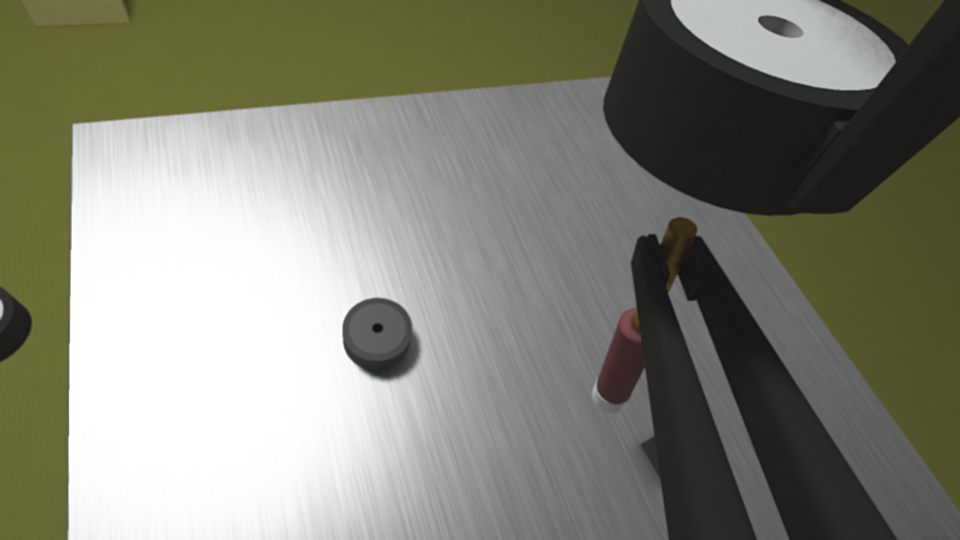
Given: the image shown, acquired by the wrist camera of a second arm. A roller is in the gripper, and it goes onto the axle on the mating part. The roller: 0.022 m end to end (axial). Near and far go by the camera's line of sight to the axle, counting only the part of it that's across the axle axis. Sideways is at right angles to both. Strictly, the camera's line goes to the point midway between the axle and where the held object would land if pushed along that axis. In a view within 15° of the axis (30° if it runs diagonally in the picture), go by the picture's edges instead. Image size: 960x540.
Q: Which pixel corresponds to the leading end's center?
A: (718, 133)
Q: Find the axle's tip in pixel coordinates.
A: (684, 224)
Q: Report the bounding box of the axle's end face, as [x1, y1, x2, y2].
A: [673, 217, 695, 232]
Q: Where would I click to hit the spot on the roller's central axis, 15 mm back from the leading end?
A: (759, 63)
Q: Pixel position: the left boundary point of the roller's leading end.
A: (608, 88)
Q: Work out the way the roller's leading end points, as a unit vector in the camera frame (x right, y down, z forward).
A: [-0.13, 0.63, 0.77]
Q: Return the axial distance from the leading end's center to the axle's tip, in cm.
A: 2.53
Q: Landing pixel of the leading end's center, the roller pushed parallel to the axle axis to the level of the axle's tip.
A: (681, 221)
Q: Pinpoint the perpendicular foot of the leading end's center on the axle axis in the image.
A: (721, 137)
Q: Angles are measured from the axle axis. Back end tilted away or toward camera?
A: away
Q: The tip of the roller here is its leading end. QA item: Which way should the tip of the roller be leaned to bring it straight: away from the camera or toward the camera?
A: The tip should be leaned 5° away from the camera.
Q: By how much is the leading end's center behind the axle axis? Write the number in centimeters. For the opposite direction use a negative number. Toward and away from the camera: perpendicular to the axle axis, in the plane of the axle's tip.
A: 0.08
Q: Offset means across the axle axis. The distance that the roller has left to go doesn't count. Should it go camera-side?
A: Yes.
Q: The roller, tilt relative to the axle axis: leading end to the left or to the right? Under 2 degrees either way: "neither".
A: Left
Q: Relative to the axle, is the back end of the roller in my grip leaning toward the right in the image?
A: Yes
